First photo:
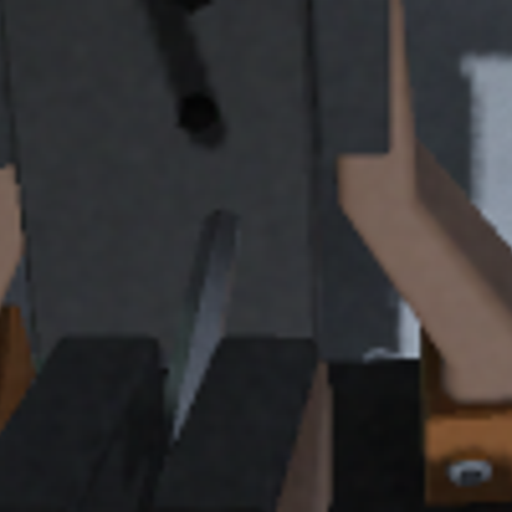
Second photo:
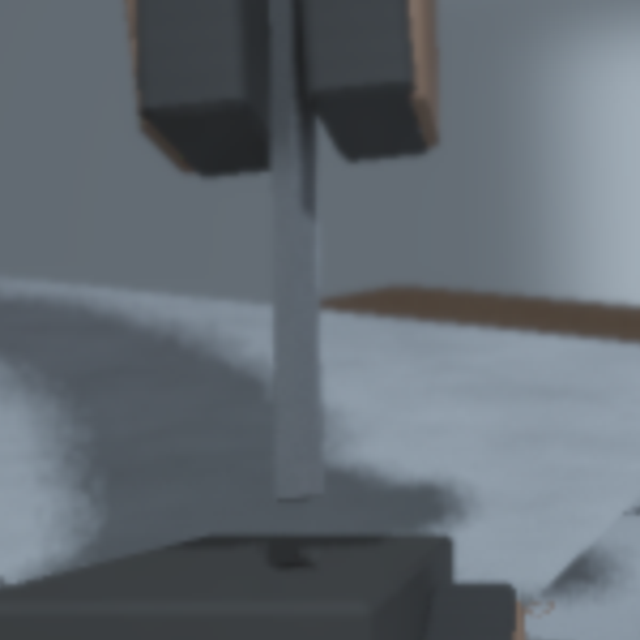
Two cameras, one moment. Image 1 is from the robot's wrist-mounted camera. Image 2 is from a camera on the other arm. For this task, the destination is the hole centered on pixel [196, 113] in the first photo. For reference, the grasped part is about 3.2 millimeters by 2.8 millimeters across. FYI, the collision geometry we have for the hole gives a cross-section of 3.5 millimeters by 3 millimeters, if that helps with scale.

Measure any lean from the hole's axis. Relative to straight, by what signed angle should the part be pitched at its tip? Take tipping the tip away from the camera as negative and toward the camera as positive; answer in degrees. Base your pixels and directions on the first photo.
-4°

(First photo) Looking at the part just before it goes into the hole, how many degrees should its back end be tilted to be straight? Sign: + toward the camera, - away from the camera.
+4°

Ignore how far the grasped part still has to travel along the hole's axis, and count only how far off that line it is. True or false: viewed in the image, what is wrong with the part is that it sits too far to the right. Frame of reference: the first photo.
True

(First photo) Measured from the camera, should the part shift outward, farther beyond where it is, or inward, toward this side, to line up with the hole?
Inward
